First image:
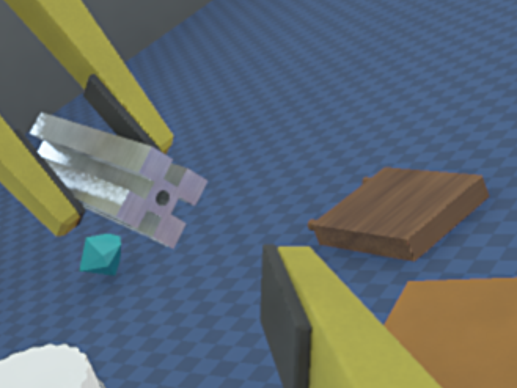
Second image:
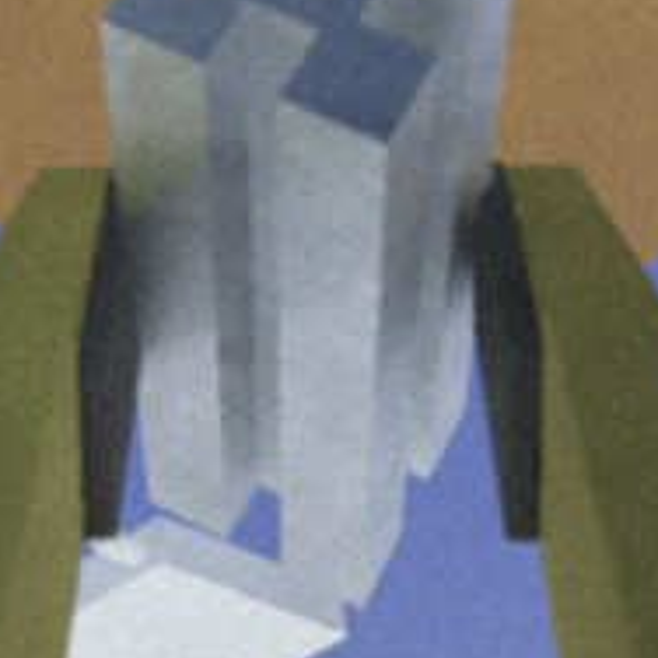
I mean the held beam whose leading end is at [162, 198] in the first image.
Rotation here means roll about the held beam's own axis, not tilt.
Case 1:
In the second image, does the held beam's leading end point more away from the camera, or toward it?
away
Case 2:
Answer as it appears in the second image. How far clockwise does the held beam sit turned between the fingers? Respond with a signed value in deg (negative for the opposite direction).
28
